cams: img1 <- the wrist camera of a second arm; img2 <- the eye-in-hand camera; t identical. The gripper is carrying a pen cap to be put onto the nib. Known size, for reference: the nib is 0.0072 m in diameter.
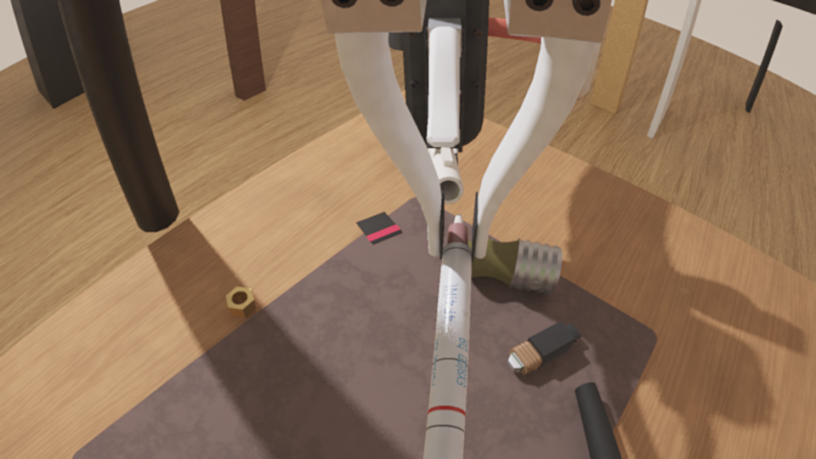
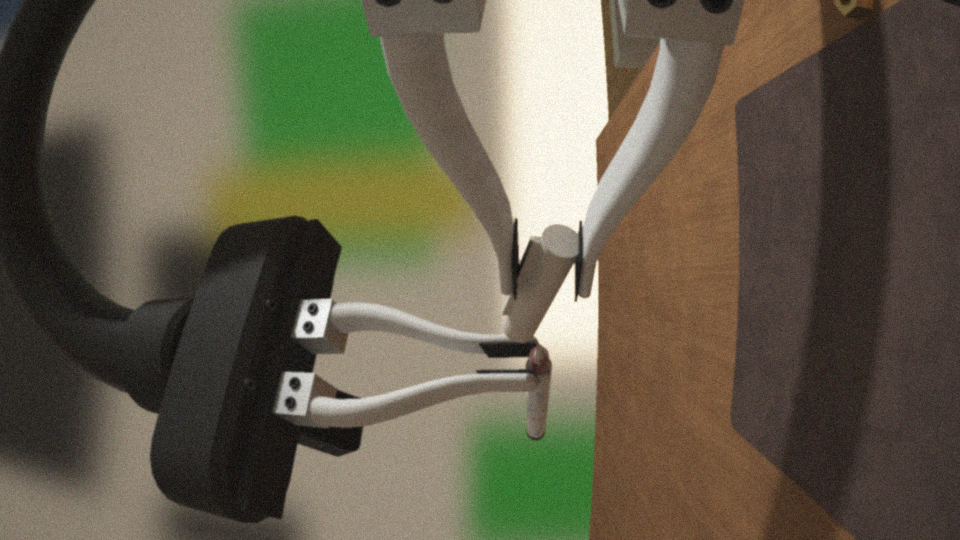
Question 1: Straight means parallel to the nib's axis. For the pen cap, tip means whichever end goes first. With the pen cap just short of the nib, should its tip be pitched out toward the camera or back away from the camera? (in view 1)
Back away from the camera
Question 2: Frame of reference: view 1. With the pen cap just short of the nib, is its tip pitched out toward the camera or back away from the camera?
Out toward the camera
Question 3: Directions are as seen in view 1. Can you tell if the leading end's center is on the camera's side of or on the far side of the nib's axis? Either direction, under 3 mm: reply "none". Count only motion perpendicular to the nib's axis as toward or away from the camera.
Camera's side
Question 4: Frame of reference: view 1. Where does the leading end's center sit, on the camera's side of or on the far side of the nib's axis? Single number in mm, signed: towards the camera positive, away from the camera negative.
+6.8
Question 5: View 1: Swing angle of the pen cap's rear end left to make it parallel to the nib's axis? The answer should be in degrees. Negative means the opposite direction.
-6
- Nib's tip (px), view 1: (458, 216)
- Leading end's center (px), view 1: (448, 190)
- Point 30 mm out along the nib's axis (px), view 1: (461, 164)
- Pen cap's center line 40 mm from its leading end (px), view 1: (441, 151)
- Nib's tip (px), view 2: (539, 347)
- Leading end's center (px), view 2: (518, 328)
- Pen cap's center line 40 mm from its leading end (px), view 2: (557, 250)
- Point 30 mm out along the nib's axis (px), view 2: (541, 304)
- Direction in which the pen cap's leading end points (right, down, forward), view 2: [-0.19, 0.58, 0.79]
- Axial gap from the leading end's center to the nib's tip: 5.2 mm
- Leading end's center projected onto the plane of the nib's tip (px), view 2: (518, 334)
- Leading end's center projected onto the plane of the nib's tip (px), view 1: (447, 200)
